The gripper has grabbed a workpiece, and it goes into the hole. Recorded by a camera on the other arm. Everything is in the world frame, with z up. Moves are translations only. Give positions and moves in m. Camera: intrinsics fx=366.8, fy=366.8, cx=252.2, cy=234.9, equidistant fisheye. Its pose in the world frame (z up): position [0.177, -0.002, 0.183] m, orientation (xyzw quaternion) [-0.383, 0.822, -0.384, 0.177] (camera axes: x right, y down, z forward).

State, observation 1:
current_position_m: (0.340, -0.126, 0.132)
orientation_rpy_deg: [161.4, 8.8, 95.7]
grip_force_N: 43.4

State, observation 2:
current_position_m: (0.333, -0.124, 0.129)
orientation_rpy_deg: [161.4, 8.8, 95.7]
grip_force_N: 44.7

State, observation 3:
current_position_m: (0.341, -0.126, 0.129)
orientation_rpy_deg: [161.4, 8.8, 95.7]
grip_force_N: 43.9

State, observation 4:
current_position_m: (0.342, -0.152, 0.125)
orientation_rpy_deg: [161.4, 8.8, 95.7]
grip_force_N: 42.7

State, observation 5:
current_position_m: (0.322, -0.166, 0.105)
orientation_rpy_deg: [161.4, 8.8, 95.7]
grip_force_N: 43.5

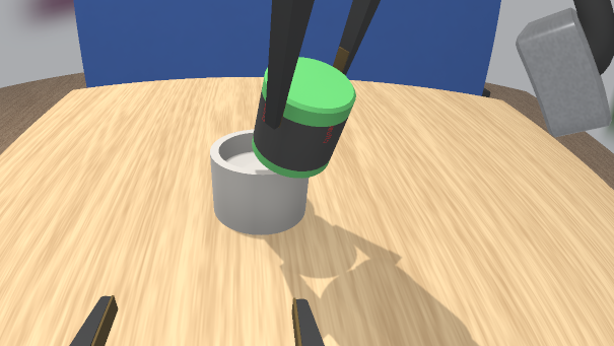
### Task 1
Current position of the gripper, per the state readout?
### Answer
(0.322, -0.166, 0.105)
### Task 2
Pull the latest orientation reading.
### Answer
[161.4, 8.8, 95.7]
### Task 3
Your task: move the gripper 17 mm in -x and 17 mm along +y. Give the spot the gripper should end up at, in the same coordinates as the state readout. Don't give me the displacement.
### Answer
(0.305, -0.149, 0.105)
